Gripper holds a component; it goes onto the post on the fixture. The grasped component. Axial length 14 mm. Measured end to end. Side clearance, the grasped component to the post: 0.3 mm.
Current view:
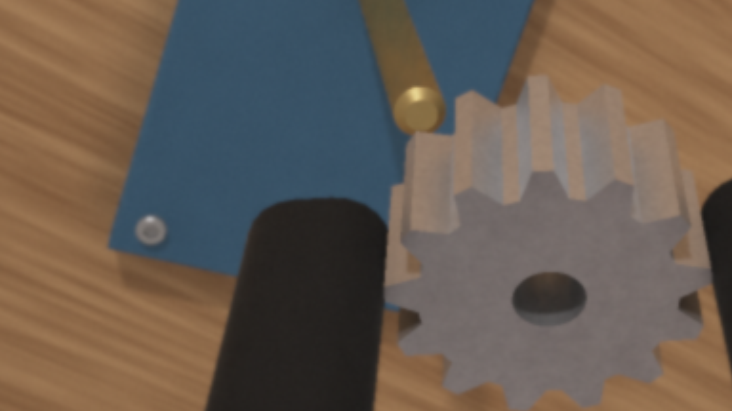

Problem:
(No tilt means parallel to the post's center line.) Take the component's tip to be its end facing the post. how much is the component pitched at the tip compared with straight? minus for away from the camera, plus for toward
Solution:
+11°
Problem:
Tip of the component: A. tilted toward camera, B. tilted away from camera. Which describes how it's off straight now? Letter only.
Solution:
A
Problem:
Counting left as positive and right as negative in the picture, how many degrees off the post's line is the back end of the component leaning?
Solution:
14°
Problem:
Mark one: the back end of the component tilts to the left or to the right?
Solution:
left
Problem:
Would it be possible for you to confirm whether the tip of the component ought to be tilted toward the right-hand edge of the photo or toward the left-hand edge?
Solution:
It ought to be tilted toward the left-hand edge.
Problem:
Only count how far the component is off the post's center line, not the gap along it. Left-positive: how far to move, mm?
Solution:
8.6 mm
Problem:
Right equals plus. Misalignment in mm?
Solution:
8.6 mm
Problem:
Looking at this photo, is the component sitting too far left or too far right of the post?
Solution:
It's sitting too far right.
